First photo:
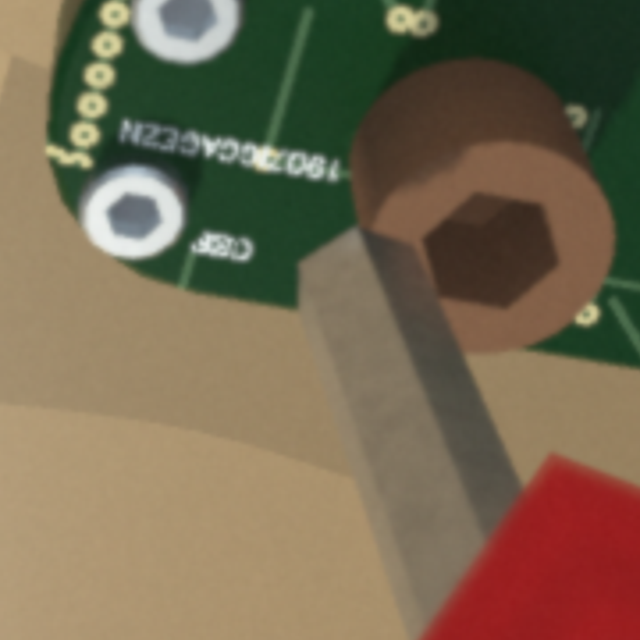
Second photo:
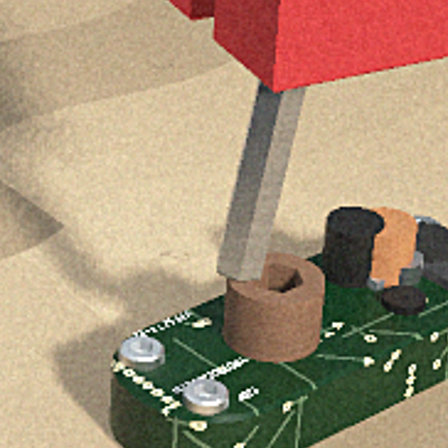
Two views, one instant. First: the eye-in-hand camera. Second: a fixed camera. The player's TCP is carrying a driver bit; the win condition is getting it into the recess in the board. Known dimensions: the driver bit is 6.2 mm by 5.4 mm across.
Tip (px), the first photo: (354,276)
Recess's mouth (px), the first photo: (491,251)
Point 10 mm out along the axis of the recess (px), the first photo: (531,381)
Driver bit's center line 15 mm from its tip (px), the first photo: (449,518)
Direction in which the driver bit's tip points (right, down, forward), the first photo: [-0.24, -0.46, 0.85]
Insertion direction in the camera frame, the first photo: [-0.10, -0.40, 0.91]
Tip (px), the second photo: (237,271)
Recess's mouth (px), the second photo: (276,277)
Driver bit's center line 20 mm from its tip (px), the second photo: (273,120)
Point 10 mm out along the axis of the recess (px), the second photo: (282,206)
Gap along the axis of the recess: 4 mm
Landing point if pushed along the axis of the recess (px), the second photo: (235,297)
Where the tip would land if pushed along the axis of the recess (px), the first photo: (347,232)
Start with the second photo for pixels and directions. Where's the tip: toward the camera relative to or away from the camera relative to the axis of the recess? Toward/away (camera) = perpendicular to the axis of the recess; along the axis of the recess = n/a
Toward
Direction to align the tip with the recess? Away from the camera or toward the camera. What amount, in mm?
Away, 5 mm
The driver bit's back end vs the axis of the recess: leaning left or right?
Right
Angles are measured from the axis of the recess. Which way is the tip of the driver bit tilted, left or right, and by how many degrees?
Left, 8 degrees
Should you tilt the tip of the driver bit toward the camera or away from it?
away
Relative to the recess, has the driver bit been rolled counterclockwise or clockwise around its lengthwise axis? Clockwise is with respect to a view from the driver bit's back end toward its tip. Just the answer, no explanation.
Clockwise
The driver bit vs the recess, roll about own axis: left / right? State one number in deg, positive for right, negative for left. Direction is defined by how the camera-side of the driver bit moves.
-13
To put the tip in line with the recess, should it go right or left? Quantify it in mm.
Right, 5 mm
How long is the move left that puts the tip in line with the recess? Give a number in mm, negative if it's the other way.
-5
